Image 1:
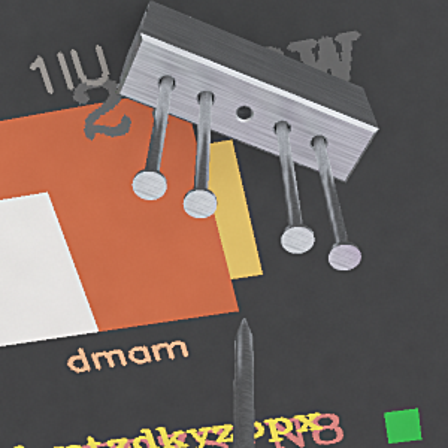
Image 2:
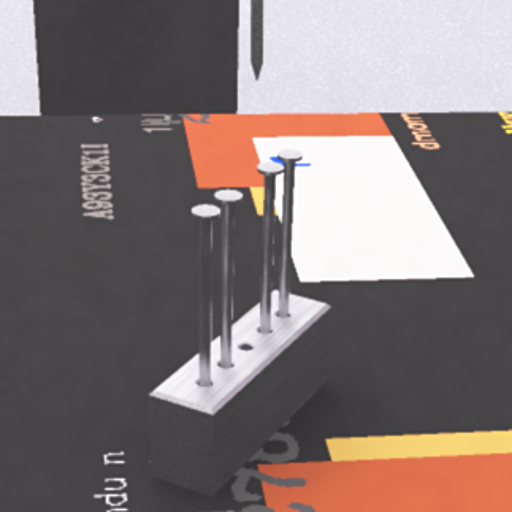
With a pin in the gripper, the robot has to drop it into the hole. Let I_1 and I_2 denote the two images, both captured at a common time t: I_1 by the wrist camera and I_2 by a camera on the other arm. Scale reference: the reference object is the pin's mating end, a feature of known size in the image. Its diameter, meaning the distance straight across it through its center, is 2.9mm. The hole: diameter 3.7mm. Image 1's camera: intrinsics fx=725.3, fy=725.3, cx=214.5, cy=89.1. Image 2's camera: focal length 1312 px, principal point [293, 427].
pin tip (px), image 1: [244, 319]
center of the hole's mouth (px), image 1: [244, 113]
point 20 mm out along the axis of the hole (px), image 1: [246, 156]
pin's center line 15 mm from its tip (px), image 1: [243, 393]
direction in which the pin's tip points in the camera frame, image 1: [0.04, -0.42, 0.91]
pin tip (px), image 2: [256, 80]
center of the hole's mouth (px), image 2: [245, 346]
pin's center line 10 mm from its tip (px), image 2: [256, 35]
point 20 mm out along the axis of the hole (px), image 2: [247, 273]
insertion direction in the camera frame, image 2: [-0.04, 0.84, 0.54]
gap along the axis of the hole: 67.7 mm
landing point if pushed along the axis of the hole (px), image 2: [249, 349]
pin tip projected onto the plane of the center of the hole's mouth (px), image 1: [238, 117]
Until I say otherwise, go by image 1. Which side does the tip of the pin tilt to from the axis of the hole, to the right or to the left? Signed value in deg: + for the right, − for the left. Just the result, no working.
1
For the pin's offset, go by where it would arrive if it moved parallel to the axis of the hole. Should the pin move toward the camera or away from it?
toward
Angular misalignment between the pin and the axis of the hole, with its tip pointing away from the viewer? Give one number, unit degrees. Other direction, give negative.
2
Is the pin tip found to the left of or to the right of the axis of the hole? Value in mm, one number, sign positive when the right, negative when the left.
-1.6
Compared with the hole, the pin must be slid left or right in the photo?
Right
